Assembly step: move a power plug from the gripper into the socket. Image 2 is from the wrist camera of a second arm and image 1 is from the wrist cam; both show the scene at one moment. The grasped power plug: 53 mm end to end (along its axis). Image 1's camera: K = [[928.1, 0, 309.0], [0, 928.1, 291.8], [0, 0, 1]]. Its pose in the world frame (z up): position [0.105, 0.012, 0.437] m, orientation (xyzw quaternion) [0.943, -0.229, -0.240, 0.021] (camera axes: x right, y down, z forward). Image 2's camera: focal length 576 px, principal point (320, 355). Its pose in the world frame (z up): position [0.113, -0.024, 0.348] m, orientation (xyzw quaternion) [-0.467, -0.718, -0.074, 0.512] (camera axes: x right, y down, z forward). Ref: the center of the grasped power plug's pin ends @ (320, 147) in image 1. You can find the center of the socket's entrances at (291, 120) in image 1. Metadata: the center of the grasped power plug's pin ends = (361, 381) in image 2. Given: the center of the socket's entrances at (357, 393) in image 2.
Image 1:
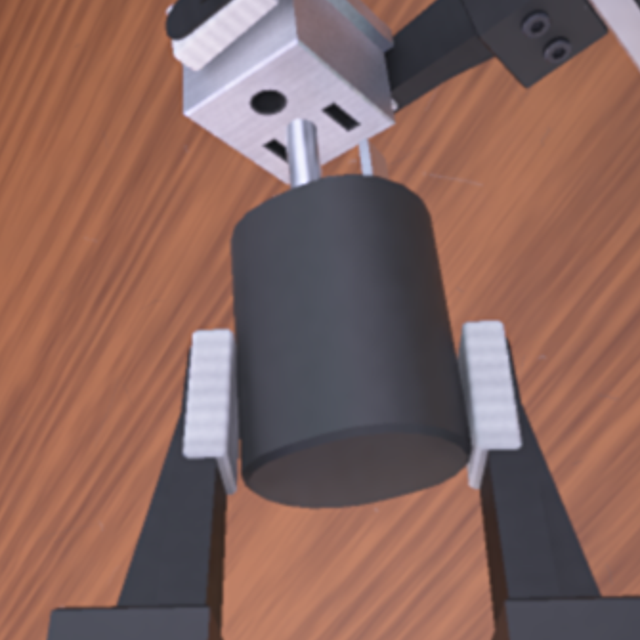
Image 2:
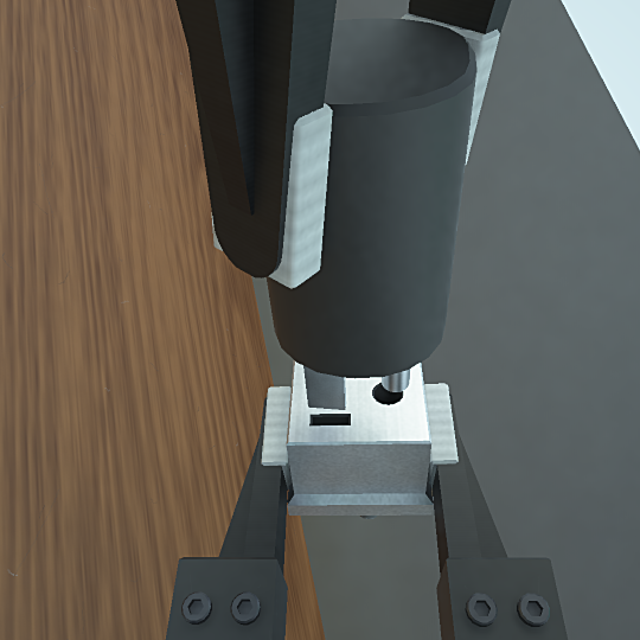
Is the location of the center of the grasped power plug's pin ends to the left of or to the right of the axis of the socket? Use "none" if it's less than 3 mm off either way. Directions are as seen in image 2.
none

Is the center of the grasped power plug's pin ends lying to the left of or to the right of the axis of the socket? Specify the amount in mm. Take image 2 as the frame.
Right, 0.8 mm

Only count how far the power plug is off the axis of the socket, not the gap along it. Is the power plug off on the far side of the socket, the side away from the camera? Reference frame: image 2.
No

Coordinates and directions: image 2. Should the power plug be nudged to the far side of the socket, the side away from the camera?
Yes

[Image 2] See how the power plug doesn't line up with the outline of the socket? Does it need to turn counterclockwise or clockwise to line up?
counterclockwise

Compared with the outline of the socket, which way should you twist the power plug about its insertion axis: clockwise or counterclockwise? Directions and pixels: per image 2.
Twist it counterclockwise.
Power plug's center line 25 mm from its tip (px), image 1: (336, 284)
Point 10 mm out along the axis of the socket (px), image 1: (296, 168)
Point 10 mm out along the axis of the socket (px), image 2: (356, 356)
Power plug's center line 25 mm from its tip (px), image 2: (360, 264)
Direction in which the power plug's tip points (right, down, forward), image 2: [0.06, 0.71, 0.70]
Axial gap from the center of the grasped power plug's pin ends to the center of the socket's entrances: 9.4 mm
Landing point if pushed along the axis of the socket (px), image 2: (362, 416)
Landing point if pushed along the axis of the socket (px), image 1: (315, 101)
